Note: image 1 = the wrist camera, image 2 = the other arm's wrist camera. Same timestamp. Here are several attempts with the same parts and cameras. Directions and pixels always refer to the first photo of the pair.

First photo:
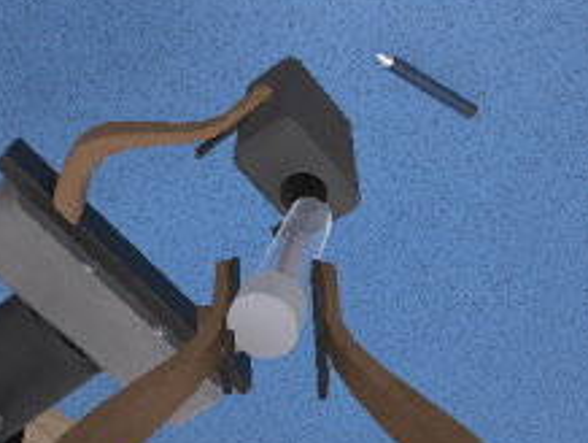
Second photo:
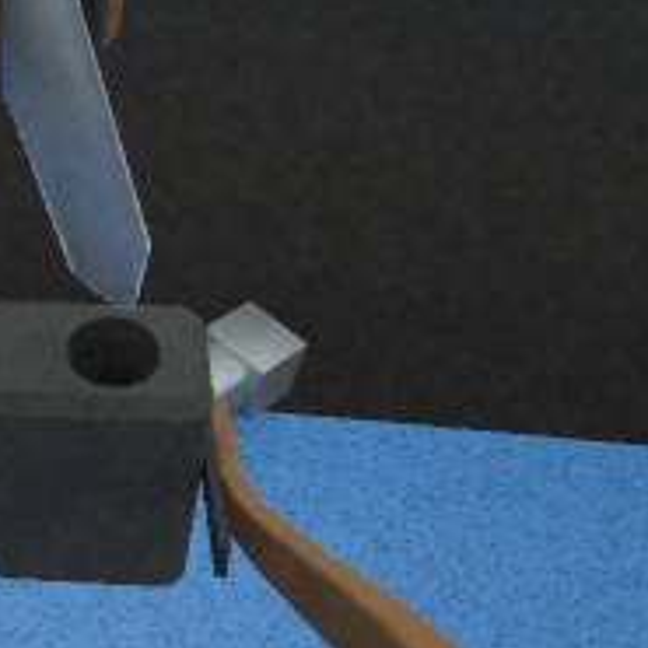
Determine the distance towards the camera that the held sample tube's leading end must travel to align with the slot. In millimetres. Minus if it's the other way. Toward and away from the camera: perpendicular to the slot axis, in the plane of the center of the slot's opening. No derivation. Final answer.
-0.7
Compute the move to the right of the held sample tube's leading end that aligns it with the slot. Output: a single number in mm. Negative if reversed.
-4.0
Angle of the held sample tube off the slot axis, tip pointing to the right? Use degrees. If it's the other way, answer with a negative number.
10
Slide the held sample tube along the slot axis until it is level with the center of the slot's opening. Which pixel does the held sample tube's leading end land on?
[316, 191]

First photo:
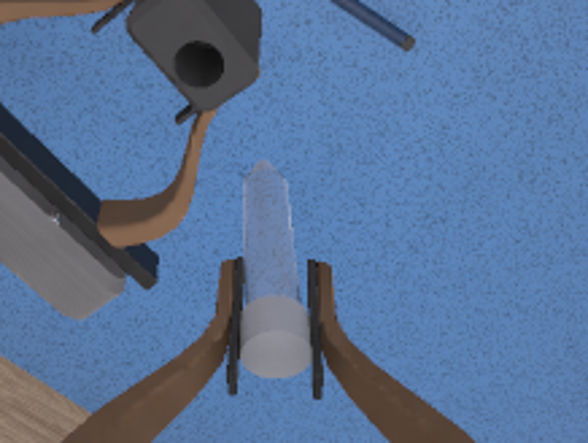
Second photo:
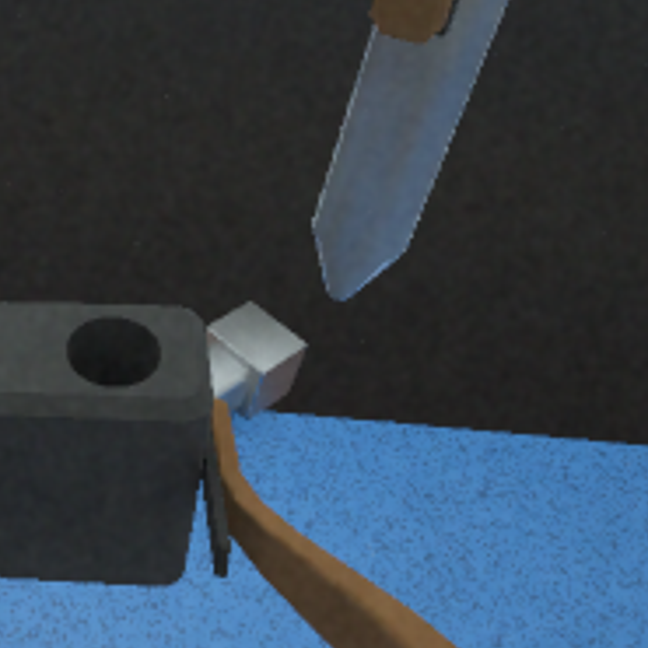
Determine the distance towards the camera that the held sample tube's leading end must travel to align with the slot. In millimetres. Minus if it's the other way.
22.2
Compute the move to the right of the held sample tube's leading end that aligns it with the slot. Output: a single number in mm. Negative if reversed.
-22.2
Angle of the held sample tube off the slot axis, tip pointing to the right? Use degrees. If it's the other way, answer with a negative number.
-4
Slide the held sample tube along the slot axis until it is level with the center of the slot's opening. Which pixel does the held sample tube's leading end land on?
[264, 140]

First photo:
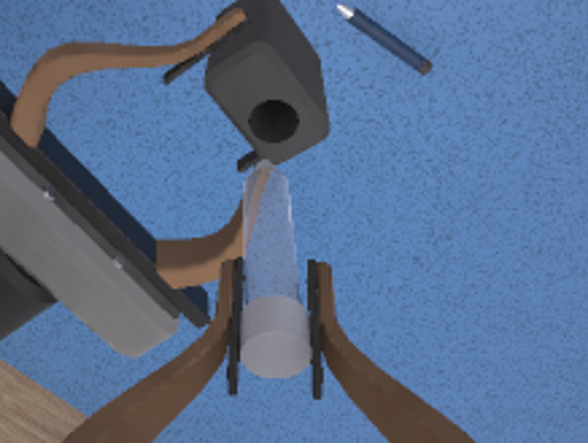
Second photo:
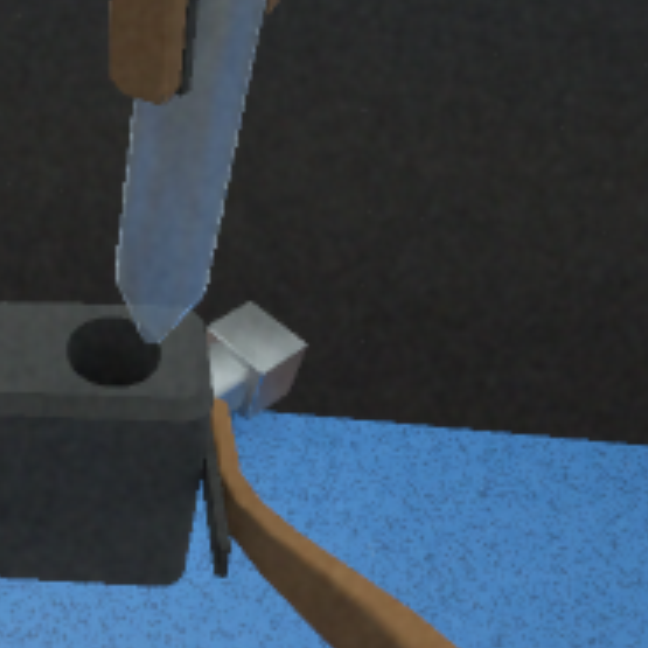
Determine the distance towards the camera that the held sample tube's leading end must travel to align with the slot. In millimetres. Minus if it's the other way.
7.9
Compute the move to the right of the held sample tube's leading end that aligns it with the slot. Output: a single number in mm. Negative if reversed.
2.6
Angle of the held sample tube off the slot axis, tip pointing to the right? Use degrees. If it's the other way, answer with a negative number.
-3
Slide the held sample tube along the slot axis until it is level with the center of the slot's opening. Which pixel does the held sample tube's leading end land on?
[264, 144]
